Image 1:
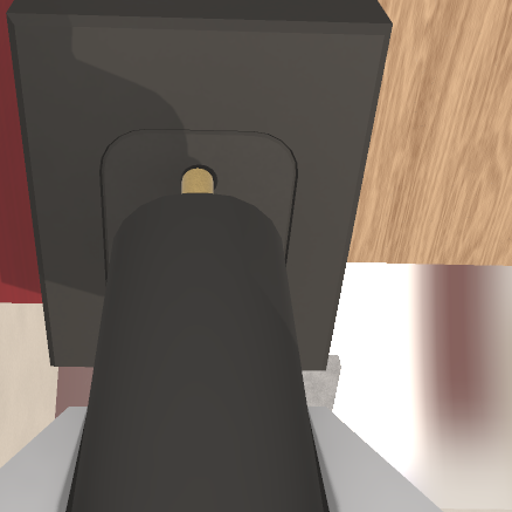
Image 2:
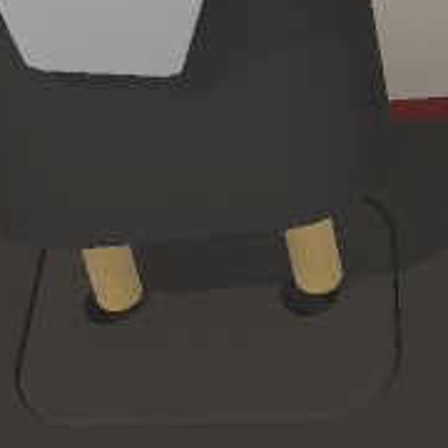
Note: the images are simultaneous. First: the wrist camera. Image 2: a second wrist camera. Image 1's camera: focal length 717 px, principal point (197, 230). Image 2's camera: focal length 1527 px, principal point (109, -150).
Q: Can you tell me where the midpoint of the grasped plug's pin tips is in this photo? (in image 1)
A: (197, 233)
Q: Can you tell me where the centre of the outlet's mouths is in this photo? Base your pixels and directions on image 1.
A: (196, 234)
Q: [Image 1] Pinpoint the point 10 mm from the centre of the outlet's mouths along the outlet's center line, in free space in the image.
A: (197, 276)
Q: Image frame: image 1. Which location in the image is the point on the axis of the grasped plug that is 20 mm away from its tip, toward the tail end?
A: (197, 328)
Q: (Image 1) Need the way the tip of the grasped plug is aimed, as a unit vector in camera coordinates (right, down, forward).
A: [0.00, -0.60, 0.80]
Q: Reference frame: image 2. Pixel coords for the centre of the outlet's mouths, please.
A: (208, 298)
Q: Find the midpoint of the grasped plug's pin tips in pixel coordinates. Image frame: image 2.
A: (218, 288)
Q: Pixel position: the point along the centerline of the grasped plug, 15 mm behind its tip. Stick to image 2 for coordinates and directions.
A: (187, 168)
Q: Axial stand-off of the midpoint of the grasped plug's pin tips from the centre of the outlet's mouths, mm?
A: 1 mm
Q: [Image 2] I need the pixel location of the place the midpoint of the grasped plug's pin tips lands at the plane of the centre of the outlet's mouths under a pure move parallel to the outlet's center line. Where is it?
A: (220, 298)
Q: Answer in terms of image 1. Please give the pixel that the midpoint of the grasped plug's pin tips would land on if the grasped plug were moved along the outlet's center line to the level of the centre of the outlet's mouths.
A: (197, 228)
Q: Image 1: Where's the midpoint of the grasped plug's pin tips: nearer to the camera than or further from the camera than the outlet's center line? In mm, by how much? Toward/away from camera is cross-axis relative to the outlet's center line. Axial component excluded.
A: 1 mm nearer
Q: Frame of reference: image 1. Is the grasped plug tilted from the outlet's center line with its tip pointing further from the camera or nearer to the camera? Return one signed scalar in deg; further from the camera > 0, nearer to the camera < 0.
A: -1
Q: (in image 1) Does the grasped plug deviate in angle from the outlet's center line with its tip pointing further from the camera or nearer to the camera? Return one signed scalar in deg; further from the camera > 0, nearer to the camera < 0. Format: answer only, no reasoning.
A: -1
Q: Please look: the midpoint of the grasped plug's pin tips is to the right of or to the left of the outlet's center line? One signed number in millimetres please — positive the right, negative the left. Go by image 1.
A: 0
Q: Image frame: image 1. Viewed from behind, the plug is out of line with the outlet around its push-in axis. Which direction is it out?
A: Counterclockwise
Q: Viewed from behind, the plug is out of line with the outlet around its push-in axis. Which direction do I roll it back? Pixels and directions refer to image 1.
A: Clockwise
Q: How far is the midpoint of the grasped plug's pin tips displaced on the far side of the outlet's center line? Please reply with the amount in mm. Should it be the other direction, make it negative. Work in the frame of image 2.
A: 0
